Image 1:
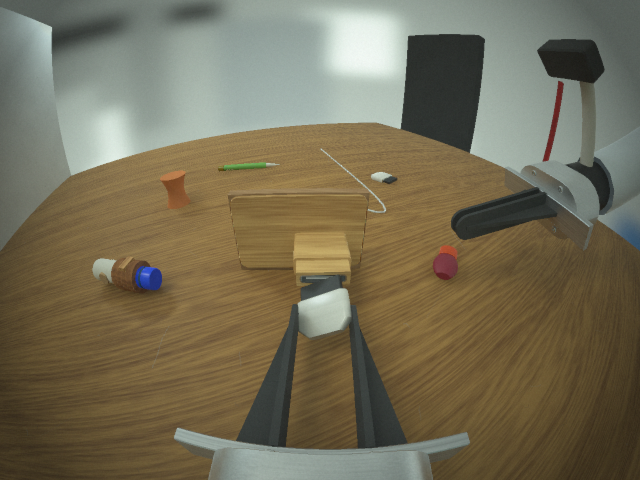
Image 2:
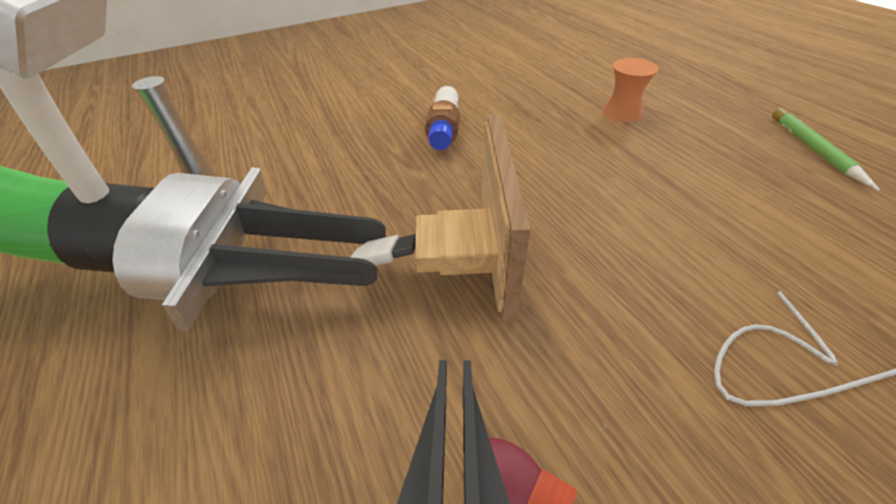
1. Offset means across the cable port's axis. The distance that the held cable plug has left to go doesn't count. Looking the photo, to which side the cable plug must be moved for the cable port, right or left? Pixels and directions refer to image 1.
Right
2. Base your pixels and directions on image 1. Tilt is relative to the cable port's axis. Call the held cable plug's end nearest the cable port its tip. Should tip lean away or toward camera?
away
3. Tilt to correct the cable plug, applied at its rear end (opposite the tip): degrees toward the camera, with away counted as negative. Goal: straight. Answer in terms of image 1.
11.9°
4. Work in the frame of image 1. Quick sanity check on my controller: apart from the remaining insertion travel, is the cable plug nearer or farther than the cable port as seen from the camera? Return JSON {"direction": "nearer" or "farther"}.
{"direction": "farther"}
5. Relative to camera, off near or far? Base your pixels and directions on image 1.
Far
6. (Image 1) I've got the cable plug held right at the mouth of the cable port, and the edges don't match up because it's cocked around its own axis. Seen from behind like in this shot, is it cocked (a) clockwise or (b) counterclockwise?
b
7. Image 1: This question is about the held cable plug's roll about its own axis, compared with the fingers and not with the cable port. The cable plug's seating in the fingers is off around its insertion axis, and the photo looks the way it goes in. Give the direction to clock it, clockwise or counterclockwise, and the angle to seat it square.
clockwise, 26.0°
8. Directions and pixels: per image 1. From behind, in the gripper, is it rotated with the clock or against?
against
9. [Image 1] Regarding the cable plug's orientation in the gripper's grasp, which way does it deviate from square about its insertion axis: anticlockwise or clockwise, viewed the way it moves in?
Anticlockwise
